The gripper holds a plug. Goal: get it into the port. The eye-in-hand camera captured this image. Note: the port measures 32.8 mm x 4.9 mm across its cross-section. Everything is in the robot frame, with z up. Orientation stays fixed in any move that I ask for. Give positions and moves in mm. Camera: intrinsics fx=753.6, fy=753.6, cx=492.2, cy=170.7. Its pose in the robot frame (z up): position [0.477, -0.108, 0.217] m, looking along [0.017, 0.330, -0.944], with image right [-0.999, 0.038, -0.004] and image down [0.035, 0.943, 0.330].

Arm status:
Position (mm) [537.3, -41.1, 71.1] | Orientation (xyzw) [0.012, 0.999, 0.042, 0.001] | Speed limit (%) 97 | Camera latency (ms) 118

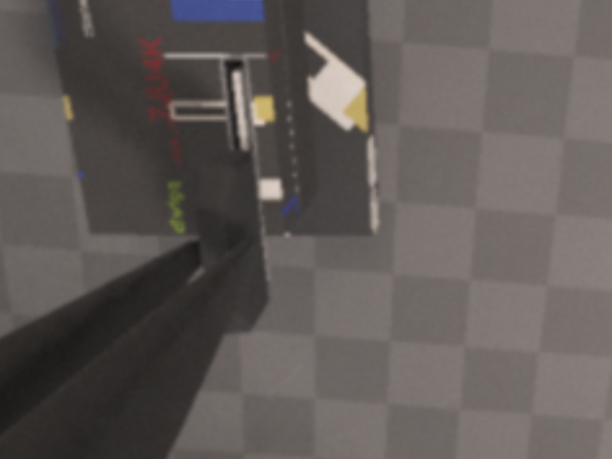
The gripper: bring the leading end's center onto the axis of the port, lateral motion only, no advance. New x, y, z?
[537.6, -63.0, 71.1]
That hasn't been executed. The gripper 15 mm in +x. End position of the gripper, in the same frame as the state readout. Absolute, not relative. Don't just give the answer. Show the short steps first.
Now at [537.3, -41.1, 71.1]
Move by [15.0, 0.0, 0.0]
x: 537.3 + 15.0 = 552.3
y: -41.1 + 0.0 = -41.1
z: 71.1 + 0.0 = 71.1
So: [552.3, -41.1, 71.1]
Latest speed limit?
97%
